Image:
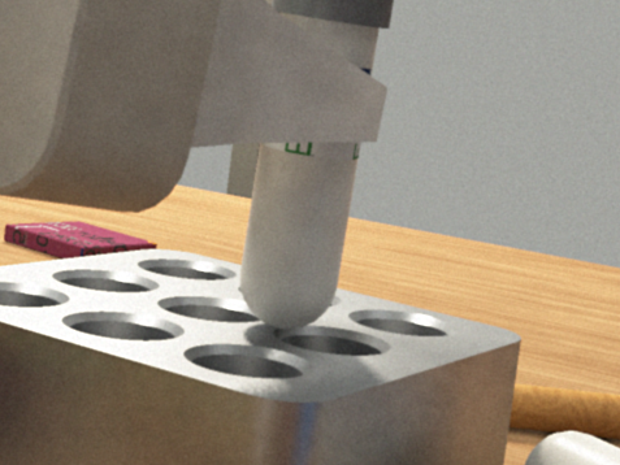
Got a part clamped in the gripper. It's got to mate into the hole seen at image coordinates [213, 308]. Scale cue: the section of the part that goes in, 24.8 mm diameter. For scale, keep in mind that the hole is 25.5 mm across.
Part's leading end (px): (281,326)
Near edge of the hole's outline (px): (211,319)
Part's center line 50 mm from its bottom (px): (312,131)
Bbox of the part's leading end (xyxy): [271, 323, 290, 329]
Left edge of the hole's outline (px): (164,303)
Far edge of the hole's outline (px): (215,299)
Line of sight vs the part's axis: 76°
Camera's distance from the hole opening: 38.3 cm
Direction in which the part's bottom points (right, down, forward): [-0.16, 0.98, 0.09]
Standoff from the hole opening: 0.2 mm
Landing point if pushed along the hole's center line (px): (281,327)
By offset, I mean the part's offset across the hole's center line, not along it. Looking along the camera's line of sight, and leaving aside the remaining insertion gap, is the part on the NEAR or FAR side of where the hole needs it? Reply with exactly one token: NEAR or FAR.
NEAR
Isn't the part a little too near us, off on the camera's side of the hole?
Yes
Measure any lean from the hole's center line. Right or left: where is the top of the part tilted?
right
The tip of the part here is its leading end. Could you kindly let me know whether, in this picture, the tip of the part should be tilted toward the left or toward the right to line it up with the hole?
The tip should be tilted toward the right.
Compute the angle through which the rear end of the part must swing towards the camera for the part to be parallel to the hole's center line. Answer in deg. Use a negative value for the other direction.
-1
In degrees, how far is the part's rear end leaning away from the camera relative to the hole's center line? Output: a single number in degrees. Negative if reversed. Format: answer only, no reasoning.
-1
